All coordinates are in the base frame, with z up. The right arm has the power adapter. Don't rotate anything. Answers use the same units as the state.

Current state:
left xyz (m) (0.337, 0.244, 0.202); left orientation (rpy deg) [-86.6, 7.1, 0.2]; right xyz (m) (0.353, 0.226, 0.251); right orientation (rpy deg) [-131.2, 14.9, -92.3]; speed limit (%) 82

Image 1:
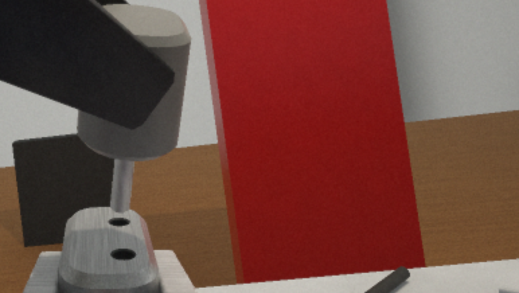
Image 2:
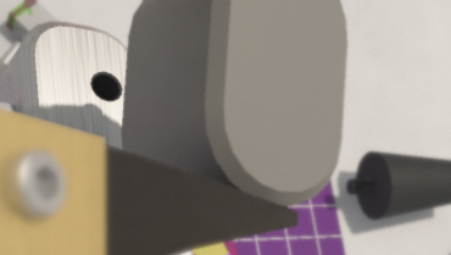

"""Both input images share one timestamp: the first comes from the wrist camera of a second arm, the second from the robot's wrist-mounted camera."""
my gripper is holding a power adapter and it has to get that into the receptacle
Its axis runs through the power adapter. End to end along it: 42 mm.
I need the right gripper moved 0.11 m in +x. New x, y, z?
(0.463, 0.226, 0.251)
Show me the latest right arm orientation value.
[-131.2, 14.9, -92.3]
